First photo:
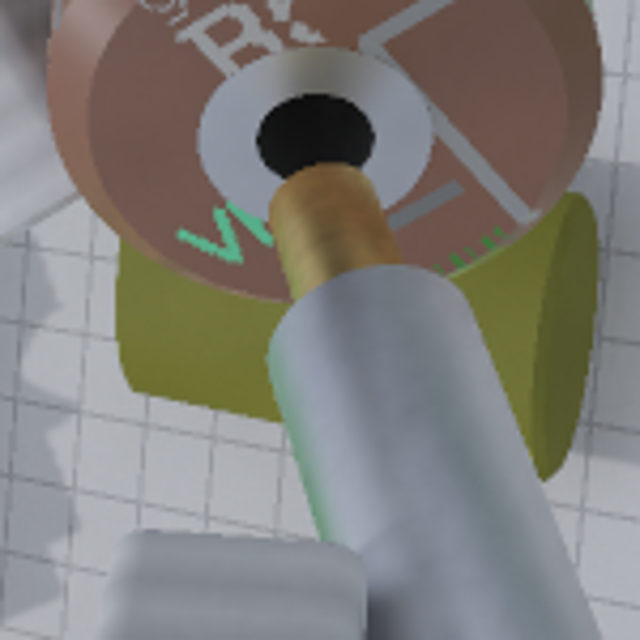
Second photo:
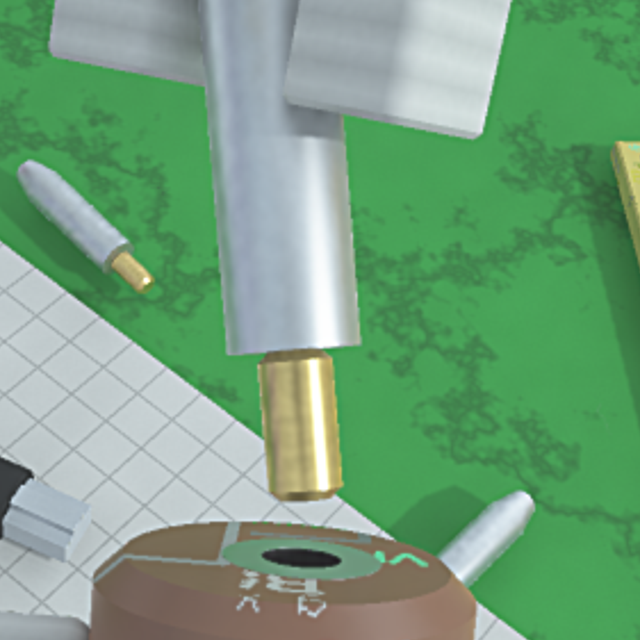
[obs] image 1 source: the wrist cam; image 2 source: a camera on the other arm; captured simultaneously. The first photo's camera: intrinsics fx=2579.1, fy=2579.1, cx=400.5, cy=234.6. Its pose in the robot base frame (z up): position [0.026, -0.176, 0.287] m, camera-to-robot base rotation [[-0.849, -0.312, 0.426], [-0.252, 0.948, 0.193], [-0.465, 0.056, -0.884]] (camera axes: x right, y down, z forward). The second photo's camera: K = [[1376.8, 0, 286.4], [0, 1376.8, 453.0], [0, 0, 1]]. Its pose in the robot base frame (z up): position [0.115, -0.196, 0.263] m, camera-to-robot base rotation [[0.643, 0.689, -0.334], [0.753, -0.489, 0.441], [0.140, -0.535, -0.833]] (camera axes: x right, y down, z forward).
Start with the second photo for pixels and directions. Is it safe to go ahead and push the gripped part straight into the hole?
No. Swing the gripped part's back end 9.1 deg to the right and 6.0 deg toward the viewer, pivoting on its tip. Then push it straight in.

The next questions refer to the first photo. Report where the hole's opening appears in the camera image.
[315, 139]

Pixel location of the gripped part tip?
[318, 197]

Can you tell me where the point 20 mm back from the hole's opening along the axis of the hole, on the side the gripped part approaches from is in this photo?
[329, 420]

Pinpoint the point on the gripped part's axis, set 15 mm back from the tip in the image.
[392, 405]

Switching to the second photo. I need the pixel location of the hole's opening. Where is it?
[301, 558]

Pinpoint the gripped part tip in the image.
[306, 499]

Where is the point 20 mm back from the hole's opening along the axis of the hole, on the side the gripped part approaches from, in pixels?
[322, 287]

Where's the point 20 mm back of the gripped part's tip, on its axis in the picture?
[284, 226]

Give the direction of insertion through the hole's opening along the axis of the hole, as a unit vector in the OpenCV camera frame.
[-0.07, 0.98, 0.17]

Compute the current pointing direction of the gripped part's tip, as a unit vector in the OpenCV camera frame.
[0.08, 0.99, 0.06]

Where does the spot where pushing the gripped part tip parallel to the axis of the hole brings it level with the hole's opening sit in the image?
[301, 558]

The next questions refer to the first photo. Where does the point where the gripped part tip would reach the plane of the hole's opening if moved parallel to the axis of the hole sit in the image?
[316, 140]
